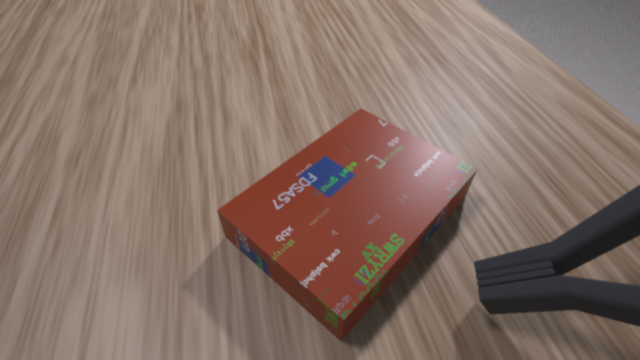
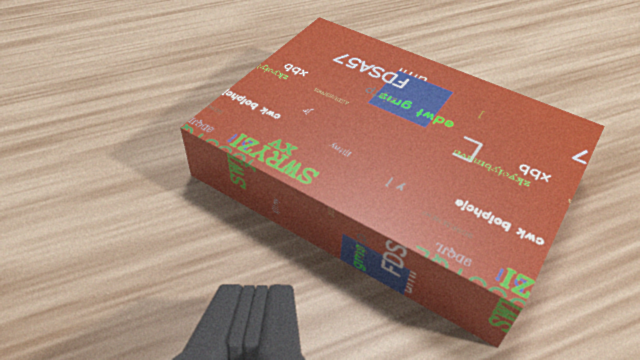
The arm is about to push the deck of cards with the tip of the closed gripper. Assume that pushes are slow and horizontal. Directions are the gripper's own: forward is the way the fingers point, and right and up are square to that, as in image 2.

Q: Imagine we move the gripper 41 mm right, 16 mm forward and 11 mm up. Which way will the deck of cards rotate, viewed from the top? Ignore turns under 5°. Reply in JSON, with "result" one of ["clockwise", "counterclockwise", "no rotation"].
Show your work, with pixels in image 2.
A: The push goes from (256, 310) to (440, 234).
In image 2, it goes mostly right.
The center of mass is at (391, 151). Projected to the push's height, it's at (392, 147).
The push's line passes below the center of mass.
Pushing right, below the center of mass, turns it counterclockwise.
Answer: {"result": "counterclockwise"}

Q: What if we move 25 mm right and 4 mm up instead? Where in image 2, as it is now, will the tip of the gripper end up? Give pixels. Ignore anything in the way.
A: (376, 292)
